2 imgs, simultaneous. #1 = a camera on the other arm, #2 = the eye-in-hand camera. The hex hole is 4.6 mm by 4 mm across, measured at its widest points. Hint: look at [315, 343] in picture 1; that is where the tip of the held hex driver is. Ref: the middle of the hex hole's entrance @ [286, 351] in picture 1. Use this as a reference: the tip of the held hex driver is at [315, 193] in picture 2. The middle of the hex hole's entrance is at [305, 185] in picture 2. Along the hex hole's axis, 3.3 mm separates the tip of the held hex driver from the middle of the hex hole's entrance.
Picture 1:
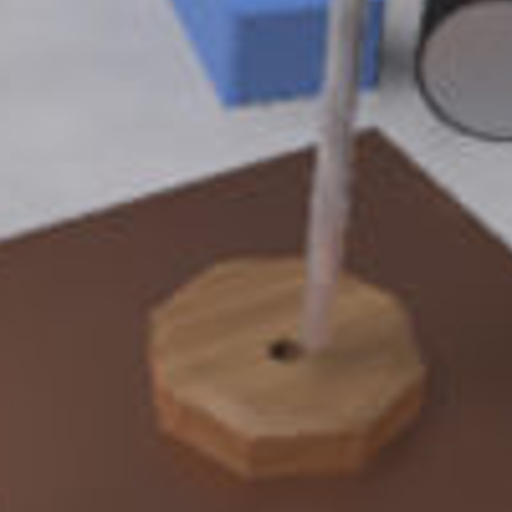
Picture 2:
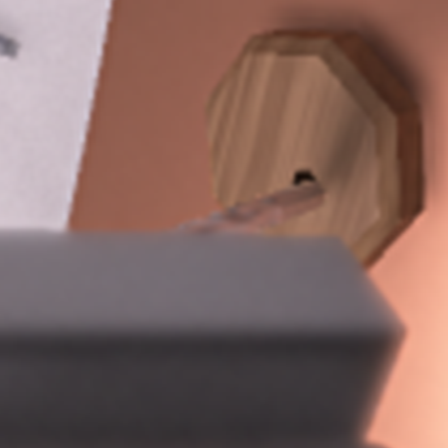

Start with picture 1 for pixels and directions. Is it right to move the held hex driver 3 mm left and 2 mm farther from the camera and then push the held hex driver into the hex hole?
Yes. It's already straight, so go ahead.
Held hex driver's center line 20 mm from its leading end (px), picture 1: [330, 202]
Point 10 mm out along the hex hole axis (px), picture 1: [291, 284]
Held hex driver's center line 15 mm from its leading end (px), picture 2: [245, 219]
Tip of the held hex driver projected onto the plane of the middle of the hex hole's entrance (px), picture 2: [329, 187]
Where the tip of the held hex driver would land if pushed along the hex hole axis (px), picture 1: [314, 364]
